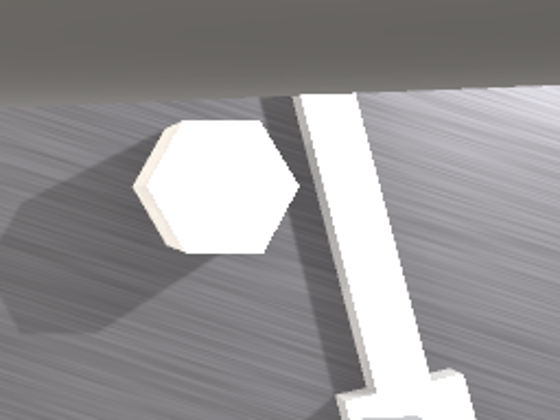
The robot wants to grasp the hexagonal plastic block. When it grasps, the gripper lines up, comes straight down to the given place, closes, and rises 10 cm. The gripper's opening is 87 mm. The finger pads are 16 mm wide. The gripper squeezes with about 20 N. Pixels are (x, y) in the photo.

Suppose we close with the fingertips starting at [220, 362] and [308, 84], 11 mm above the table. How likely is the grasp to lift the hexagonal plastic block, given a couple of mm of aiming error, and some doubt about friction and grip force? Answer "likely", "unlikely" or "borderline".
borderline
